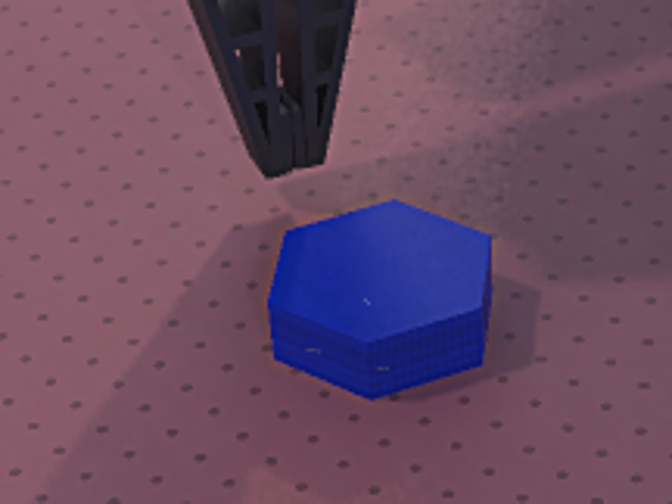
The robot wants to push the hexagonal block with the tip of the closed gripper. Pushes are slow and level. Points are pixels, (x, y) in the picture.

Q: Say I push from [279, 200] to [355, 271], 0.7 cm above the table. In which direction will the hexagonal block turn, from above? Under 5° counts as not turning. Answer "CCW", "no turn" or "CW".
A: no turn
